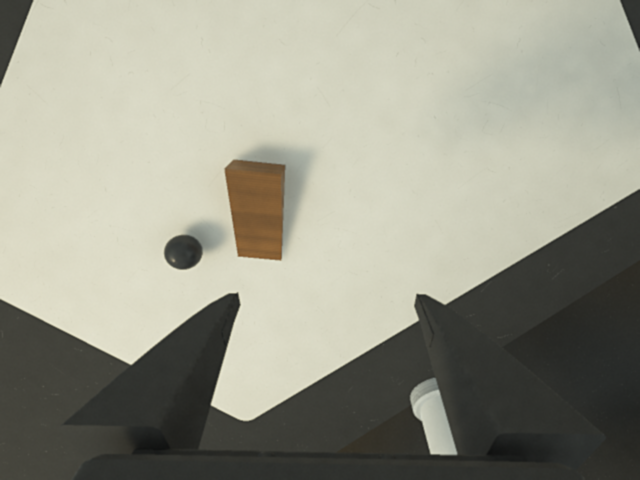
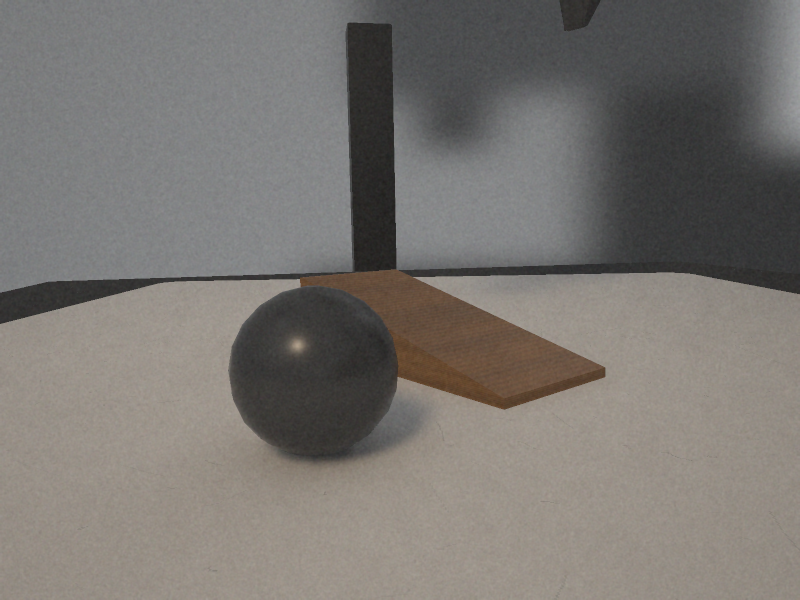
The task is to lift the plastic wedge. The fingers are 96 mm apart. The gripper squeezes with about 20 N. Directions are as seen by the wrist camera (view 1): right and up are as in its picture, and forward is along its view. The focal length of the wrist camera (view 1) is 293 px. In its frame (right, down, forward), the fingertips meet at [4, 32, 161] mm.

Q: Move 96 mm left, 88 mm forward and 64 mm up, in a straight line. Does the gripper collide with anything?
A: No.

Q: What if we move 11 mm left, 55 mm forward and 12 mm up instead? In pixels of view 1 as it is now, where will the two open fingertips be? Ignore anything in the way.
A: [244, 267] and [375, 268]

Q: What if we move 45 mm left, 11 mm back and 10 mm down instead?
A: [146, 321] and [334, 323]
